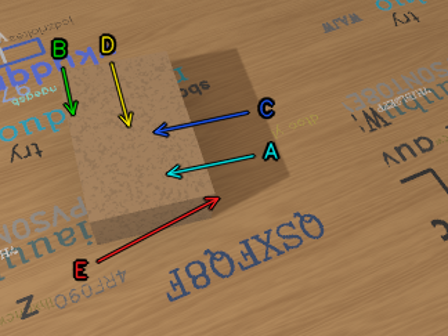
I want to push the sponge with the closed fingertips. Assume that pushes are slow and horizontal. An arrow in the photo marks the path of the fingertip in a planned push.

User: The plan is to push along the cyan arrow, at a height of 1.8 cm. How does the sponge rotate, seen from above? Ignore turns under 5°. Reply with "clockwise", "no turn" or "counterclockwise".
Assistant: clockwise

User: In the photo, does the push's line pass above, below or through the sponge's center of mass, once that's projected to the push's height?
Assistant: Below it

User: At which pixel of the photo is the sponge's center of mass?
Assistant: (133, 144)

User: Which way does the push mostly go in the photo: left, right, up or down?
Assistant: left

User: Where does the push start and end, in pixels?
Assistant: From (253, 155) to (168, 173)
